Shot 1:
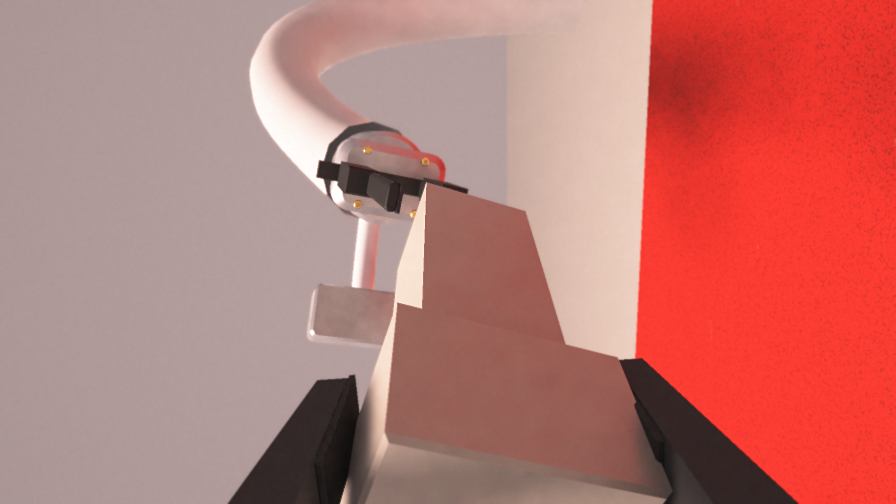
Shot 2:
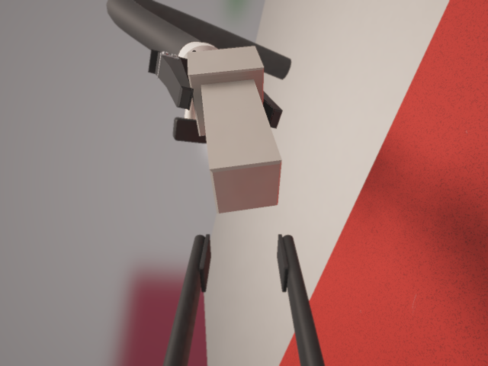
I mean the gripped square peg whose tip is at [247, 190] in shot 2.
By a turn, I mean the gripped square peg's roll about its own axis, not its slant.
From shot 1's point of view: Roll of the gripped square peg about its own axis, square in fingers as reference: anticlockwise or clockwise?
clockwise
